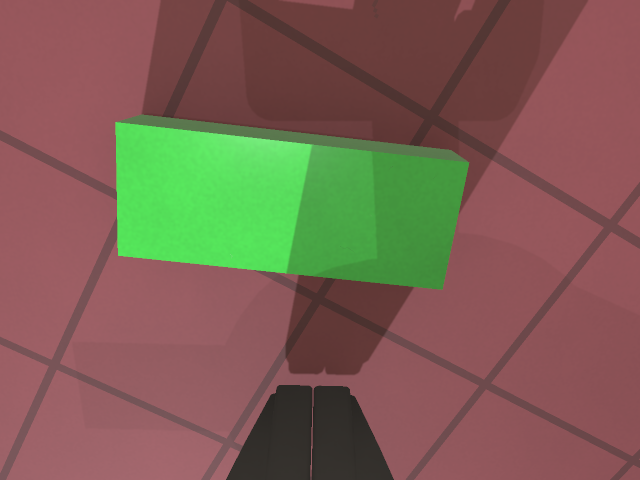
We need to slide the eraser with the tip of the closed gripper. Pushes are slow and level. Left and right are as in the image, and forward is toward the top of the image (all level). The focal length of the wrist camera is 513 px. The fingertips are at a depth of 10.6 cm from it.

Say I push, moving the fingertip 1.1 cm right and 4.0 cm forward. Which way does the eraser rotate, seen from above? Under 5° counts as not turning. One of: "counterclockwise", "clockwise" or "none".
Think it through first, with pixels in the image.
The push goes from [312, 398] to [374, 213].
In the image, it goes mostly up.
The center of mass is at [290, 201].
The push's line passes right of the center of mass.
Pushing up, right of the center of mass, turns it counterclockwise.
Answer: counterclockwise
